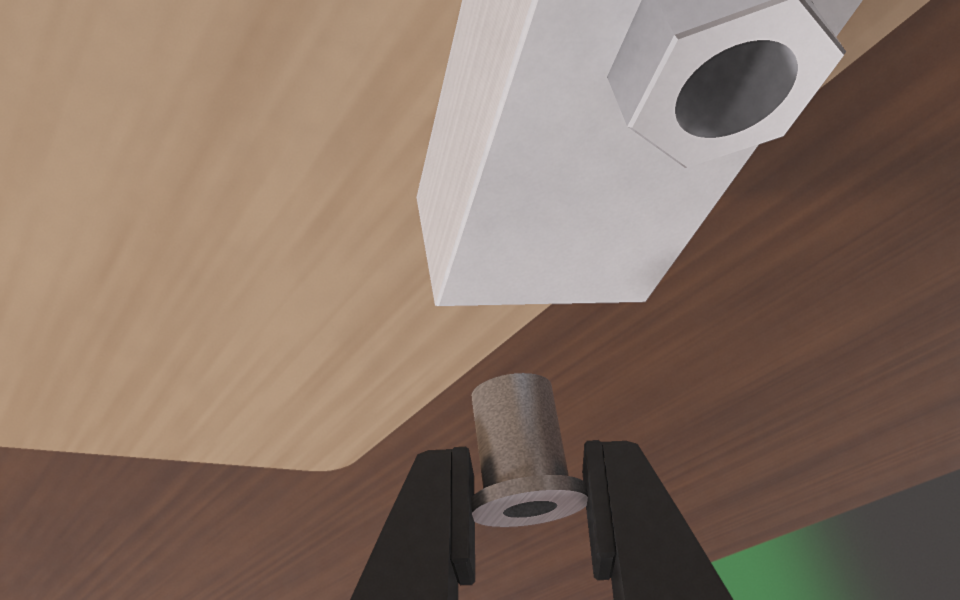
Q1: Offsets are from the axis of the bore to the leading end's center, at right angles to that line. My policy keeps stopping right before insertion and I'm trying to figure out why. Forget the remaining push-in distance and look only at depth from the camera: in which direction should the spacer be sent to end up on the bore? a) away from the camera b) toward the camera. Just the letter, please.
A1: b

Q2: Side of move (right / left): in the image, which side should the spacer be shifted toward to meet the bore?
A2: Right

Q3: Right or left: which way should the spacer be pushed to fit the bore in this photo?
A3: It should be pushed to the right.

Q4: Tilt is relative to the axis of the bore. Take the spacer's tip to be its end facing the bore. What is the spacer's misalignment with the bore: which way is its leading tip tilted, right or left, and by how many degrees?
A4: Right, 3 degrees

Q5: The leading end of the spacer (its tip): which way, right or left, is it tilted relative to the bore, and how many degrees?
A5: Right, 3°
